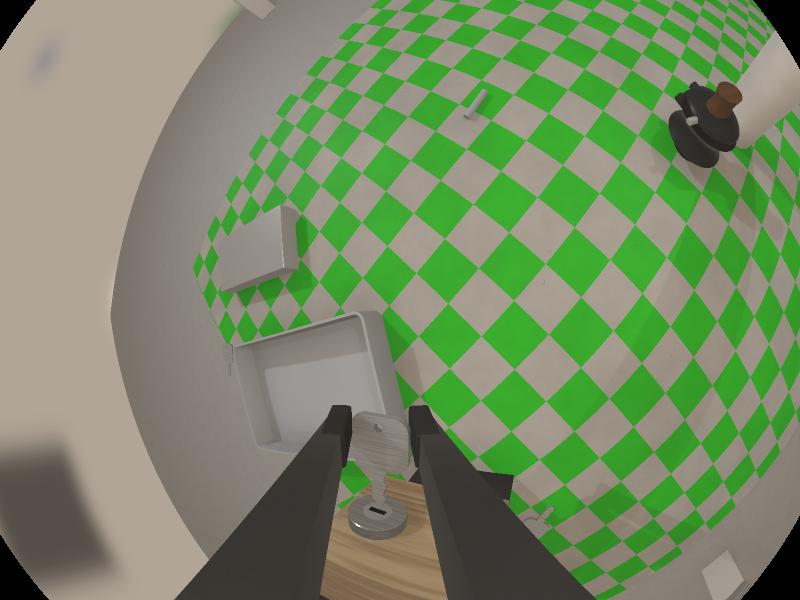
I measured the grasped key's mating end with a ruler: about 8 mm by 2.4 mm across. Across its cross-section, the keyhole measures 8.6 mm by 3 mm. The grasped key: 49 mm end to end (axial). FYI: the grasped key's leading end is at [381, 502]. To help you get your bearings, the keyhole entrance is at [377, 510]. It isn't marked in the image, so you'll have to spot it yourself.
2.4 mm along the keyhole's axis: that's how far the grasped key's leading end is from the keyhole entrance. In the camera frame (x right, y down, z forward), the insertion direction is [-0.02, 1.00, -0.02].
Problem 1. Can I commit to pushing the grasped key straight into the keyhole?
No. Shift the grasped key 1.6 mm left and 3.6 mm towards the camera. Then slide it straight in.
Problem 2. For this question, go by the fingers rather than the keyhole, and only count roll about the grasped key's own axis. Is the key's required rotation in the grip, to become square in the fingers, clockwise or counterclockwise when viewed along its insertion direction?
Counterclockwise
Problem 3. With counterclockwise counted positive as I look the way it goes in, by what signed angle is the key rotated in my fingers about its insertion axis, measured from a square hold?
-27°
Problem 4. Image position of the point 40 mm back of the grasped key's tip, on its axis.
[379, 434]
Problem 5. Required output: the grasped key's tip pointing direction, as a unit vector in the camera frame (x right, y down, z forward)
[0.00, 1.00, -0.04]
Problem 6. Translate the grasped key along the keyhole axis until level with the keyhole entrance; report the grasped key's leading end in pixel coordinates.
[381, 506]
